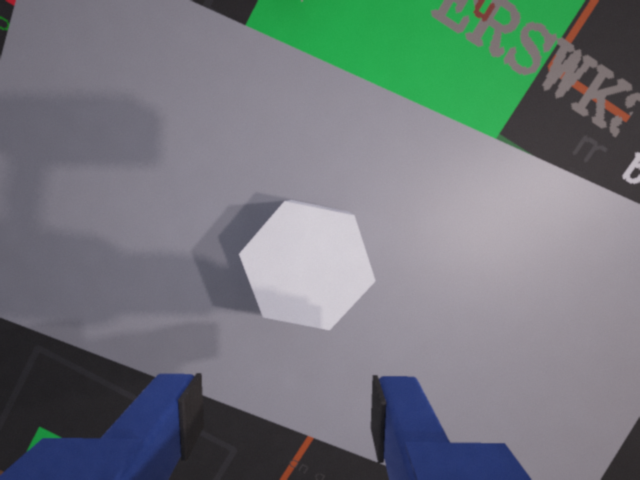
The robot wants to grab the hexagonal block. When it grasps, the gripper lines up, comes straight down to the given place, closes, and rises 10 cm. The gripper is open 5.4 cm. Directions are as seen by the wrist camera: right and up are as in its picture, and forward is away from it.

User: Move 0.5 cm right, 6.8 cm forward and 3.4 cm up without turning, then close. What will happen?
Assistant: A finger hits the hexagonal block on the way in.

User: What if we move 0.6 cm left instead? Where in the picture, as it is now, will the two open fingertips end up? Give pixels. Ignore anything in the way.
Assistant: [183, 399] and [351, 401]

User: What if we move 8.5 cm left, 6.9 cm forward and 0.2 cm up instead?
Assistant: [90, 332] and [191, 333]

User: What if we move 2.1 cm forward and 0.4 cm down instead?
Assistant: [222, 383] and [362, 384]

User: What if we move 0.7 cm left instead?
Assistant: [180, 399] and [348, 401]

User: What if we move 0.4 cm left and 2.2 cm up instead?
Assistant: [191, 331] and [359, 333]
